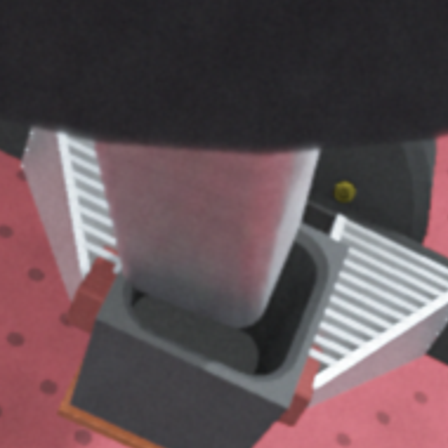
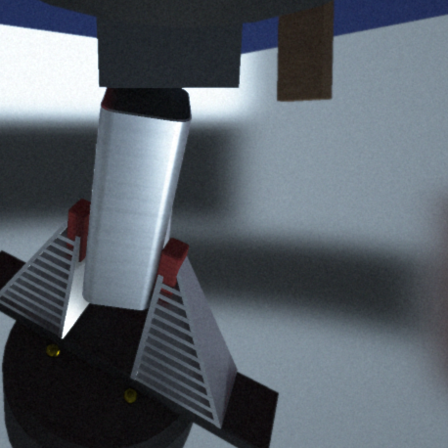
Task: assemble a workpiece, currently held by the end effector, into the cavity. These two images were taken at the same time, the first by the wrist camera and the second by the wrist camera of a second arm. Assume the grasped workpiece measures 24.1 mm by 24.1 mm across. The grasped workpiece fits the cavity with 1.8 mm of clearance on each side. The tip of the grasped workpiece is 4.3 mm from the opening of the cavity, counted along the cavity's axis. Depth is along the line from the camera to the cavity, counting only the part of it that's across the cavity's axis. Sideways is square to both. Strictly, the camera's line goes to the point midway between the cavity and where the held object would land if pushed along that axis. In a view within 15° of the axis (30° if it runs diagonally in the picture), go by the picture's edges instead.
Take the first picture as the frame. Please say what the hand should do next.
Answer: Tilt the workpiece's rear end 8 deg right and 15 deg away from the camera, pivoting on its leading end. Move the workpiece 5.4 mm right and 2.1 mm towards the camera. Then push it straight in.

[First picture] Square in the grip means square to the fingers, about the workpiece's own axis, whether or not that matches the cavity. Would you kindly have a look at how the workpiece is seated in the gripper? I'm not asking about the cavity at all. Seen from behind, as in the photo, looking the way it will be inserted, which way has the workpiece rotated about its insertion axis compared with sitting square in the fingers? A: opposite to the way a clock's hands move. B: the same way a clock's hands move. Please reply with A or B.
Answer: B
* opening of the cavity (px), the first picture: (229, 280)
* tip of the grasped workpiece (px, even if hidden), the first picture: (211, 242)
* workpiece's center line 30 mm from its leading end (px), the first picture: (214, 156)
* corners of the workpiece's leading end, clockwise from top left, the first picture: (172, 154), (305, 204), (251, 332), (117, 279)
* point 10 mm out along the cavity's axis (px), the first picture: (246, 249)
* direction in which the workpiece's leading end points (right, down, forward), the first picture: [0.01, 0.16, 0.99]
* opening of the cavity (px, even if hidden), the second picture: (167, 80)
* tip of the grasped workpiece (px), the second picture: (148, 97)
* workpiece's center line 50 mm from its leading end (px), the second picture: (126, 233)
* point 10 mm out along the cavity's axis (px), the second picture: (166, 115)
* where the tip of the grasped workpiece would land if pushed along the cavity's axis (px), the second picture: (148, 81)
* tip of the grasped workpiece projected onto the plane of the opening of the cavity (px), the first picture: (205, 255)
